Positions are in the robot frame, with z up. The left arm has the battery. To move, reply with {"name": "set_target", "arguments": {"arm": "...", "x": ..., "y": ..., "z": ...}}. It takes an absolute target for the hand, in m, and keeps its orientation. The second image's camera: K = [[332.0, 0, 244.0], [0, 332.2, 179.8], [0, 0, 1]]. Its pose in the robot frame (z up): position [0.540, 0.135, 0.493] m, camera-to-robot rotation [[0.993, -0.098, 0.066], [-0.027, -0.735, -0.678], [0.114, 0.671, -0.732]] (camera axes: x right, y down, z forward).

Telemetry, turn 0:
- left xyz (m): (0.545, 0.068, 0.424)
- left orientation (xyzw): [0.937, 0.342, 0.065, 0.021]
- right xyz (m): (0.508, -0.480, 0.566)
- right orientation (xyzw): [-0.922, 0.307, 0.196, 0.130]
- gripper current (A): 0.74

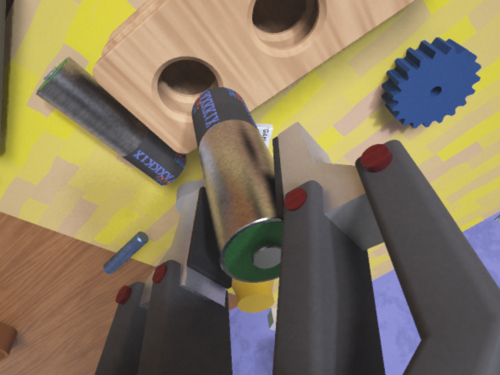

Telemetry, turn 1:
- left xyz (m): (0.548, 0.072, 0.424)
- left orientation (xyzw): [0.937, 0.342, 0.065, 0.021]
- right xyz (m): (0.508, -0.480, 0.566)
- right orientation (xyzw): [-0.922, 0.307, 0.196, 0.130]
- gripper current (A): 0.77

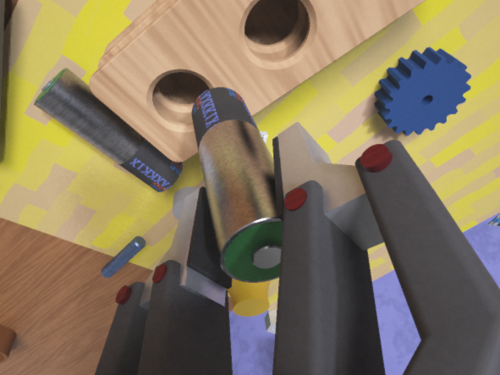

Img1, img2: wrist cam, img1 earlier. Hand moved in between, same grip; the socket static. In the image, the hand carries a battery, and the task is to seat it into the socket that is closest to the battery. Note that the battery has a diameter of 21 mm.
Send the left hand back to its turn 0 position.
{"name": "set_target", "arguments": {"arm": "left", "x": 0.545, "y": 0.068, "z": 0.424}}
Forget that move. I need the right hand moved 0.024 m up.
{"name": "set_target", "arguments": {"arm": "right", "x": 0.508, "y": -0.480, "z": 0.590}}
